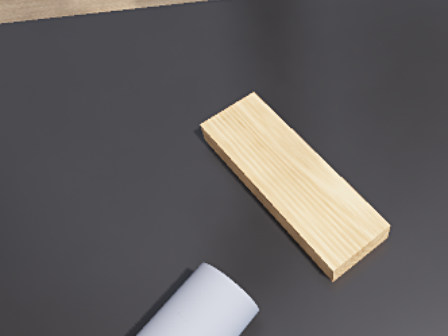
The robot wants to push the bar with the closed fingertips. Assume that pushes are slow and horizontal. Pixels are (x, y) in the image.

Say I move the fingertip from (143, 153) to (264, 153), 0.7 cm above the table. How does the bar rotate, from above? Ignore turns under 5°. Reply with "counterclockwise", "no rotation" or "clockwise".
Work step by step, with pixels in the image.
In the image, it goes mostly right.
The center of mass is at (289, 179).
The push's line passes above the center of mass.
Pushing right, above the center of mass, turns it clockwise.
Answer: clockwise
